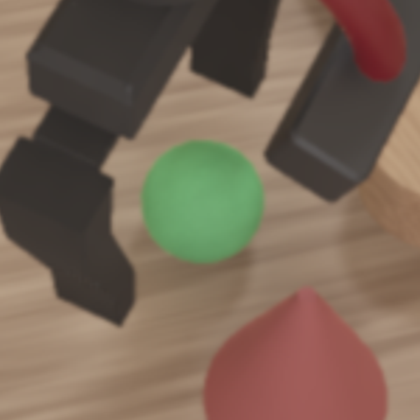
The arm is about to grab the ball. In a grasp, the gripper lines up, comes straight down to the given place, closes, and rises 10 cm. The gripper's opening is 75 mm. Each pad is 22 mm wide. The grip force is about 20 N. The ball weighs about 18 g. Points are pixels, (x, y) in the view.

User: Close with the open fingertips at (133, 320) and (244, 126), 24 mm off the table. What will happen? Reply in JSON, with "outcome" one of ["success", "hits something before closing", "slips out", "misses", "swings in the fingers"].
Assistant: {"outcome": "success"}
